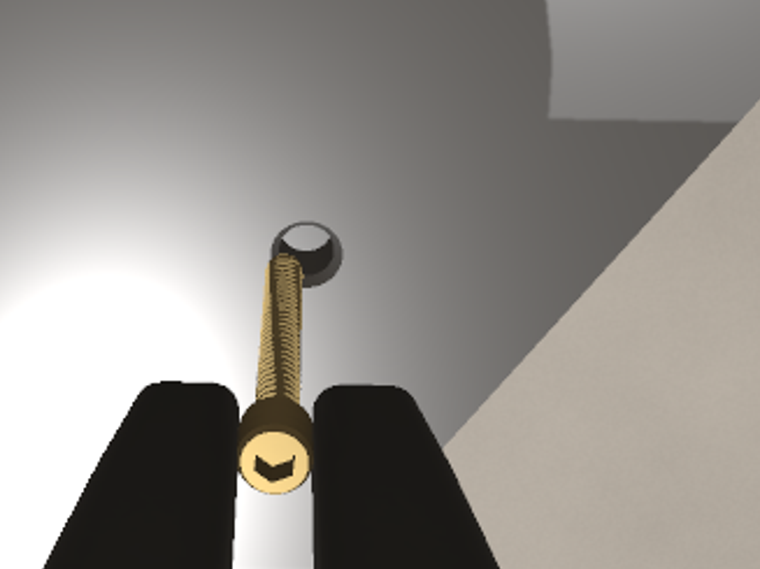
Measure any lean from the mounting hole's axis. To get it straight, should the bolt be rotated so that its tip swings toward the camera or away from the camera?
Toward the camera
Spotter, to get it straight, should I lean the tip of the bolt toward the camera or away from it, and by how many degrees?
Toward the camera, 3°
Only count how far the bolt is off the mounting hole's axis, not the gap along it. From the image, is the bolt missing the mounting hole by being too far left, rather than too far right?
Yes
